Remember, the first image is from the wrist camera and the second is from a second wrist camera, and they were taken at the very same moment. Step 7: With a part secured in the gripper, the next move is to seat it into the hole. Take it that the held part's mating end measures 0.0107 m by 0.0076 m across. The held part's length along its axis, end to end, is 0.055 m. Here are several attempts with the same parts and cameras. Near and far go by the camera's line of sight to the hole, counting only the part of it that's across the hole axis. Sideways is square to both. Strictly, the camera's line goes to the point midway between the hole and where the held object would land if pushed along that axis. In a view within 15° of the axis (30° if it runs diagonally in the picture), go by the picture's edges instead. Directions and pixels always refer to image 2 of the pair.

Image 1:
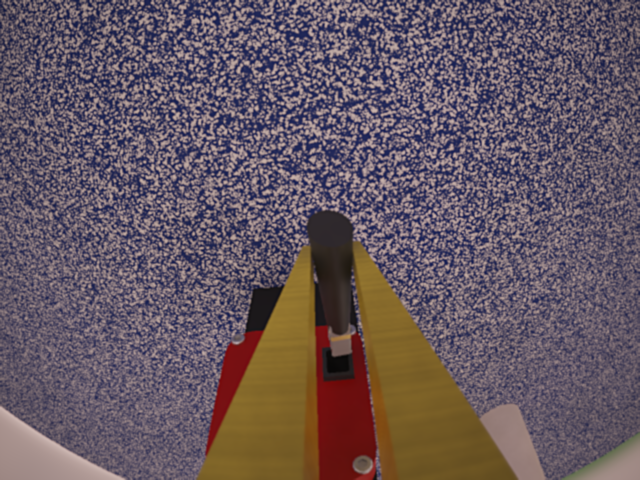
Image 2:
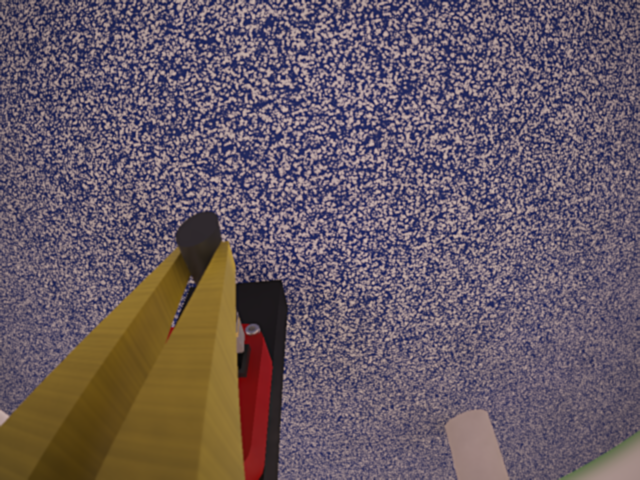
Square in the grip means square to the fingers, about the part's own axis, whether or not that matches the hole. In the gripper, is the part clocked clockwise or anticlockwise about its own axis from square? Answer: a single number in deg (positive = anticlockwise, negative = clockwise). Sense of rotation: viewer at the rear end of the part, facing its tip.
7

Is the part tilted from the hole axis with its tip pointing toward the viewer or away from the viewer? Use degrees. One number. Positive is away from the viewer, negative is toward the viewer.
-2

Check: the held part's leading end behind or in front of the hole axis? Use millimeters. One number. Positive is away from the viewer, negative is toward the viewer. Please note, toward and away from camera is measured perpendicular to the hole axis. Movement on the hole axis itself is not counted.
3.8
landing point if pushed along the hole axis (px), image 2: [237, 348]
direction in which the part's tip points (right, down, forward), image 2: [0.10, 0.85, 0.51]

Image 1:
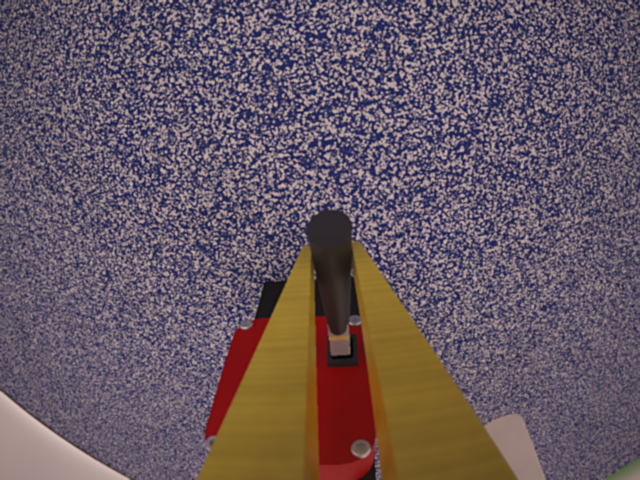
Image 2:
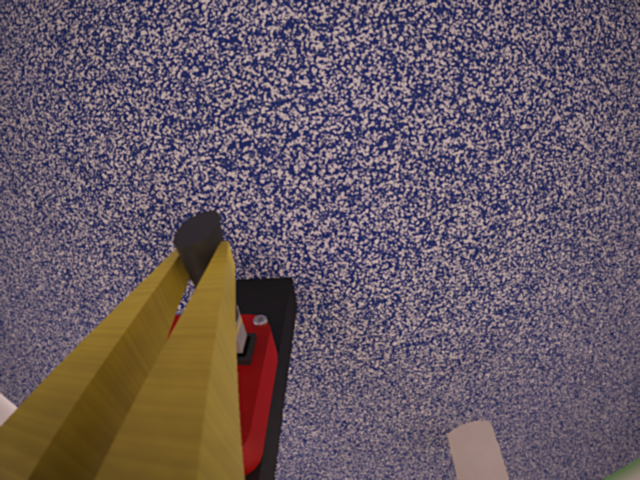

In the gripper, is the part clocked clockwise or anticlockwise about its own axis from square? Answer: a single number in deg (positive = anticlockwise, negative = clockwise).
-3

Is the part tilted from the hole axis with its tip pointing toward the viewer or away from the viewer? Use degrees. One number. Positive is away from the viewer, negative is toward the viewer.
0

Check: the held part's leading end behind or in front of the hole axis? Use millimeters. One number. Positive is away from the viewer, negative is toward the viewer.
0.3
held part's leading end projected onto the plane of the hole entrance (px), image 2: [237, 346]
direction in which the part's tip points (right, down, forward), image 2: [0.10, 0.85, 0.51]

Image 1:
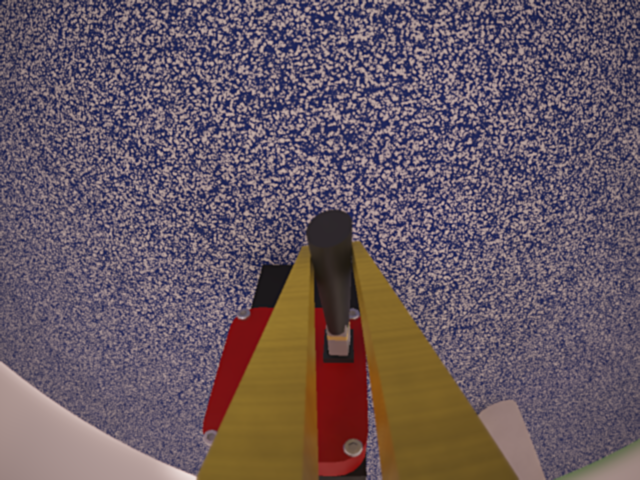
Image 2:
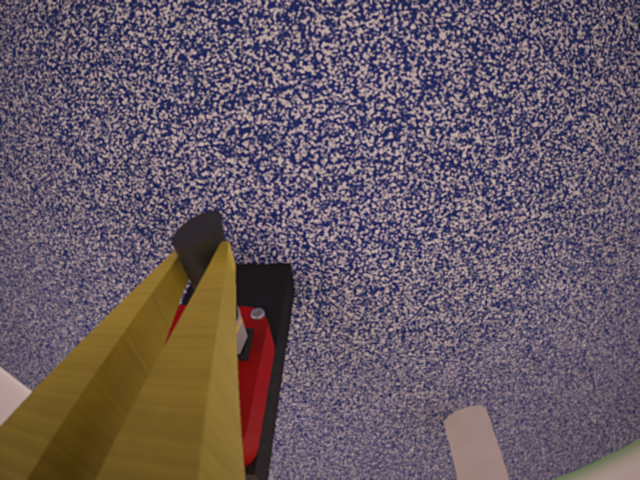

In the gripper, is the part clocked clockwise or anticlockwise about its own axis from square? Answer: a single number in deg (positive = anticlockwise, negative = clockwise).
-10

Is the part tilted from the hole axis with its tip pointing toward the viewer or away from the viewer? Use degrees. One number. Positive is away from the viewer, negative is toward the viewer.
-6

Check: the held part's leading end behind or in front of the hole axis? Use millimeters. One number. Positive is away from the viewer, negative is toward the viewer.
-2.0
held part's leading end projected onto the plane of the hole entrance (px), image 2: [236, 345]
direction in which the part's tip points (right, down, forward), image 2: [0.10, 0.85, 0.51]

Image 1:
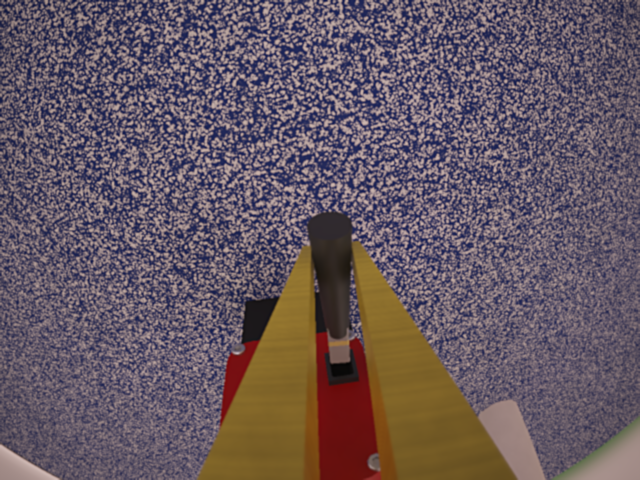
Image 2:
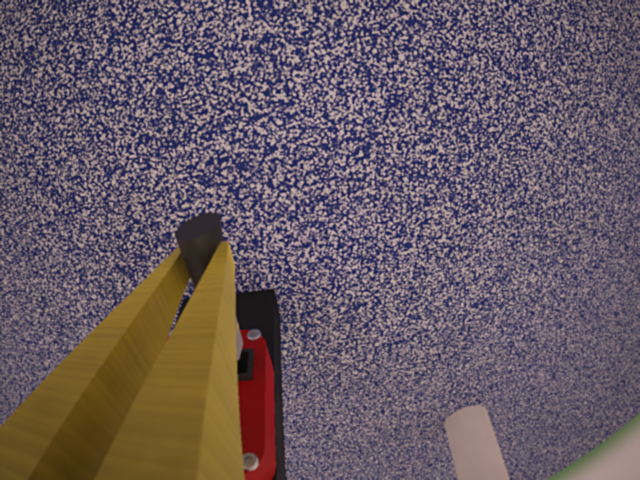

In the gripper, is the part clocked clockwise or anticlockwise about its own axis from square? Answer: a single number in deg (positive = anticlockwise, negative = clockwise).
0

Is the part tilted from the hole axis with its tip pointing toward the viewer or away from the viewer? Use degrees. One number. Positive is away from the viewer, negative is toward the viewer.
-6

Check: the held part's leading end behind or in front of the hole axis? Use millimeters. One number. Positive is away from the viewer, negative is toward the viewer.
-0.3
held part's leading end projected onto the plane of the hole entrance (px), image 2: [237, 363]
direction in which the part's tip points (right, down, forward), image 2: [0.09, 0.91, 0.41]
